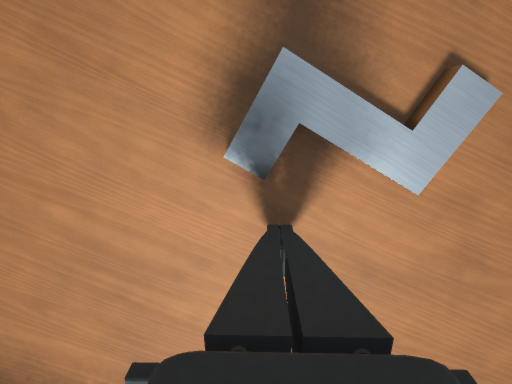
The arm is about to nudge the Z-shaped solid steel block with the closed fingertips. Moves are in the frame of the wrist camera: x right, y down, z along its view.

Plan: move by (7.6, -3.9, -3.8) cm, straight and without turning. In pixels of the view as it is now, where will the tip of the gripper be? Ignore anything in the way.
(431, 173)

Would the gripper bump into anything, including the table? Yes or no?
No

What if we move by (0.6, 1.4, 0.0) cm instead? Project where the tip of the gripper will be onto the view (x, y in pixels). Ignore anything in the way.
(288, 257)

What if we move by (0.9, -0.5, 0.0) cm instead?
(292, 228)

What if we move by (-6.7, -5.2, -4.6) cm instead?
(150, 145)

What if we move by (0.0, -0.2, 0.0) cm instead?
(279, 233)
